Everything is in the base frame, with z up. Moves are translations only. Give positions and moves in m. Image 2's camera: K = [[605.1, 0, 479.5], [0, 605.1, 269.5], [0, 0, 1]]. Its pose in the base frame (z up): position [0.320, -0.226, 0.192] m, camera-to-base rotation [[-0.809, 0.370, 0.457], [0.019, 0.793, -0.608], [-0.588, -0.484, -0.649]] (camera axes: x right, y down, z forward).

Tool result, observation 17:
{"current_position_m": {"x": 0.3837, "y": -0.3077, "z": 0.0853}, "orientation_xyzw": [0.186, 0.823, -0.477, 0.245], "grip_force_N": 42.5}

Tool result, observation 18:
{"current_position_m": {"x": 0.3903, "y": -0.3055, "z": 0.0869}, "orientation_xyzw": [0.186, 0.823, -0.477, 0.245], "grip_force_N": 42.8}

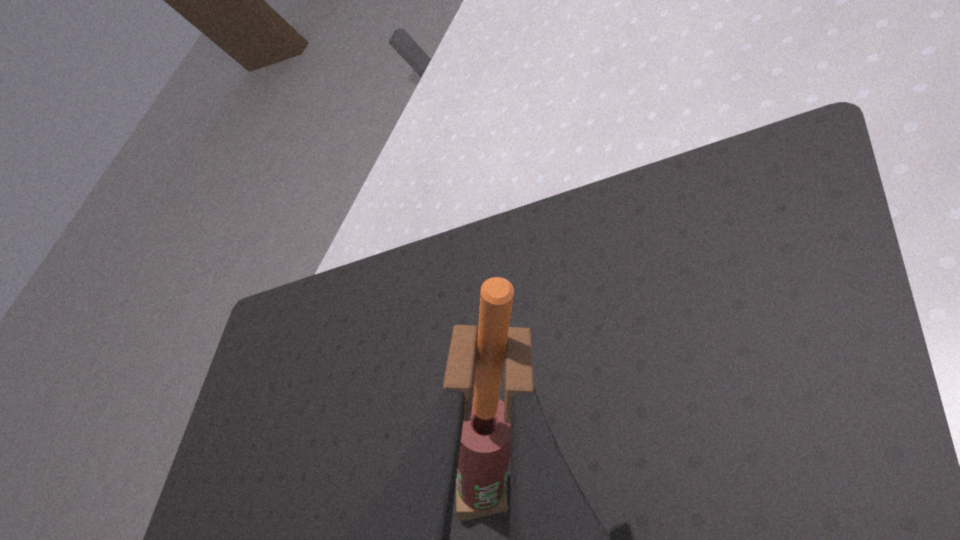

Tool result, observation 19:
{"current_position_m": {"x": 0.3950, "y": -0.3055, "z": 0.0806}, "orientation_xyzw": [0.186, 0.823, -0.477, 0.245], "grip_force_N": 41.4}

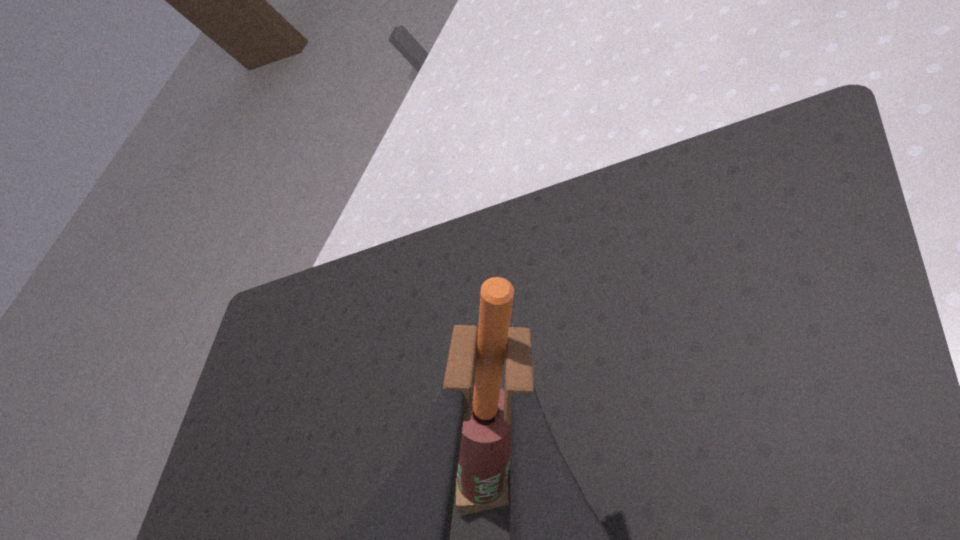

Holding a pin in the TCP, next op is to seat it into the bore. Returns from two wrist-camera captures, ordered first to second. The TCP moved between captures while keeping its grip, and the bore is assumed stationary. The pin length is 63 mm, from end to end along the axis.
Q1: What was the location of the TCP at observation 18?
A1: {"x": 0.3903, "y": -0.3055, "z": 0.0869}

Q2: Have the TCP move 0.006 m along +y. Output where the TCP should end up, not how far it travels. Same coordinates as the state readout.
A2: {"x": 0.3950, "y": -0.2995, "z": 0.0806}

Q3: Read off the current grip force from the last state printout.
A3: 41.4 N
